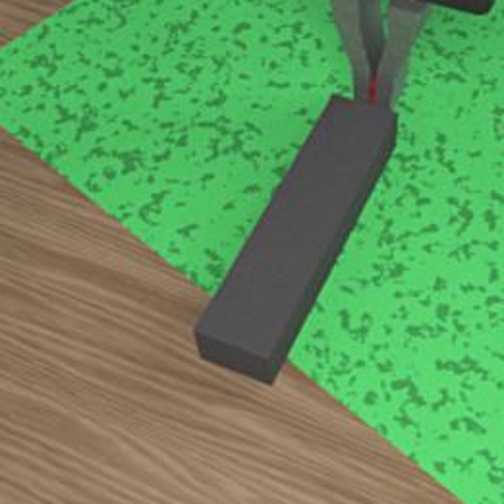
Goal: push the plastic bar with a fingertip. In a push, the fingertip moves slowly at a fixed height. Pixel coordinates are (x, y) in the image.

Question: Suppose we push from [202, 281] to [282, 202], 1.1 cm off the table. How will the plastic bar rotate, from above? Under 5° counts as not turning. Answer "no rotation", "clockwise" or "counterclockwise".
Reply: no rotation
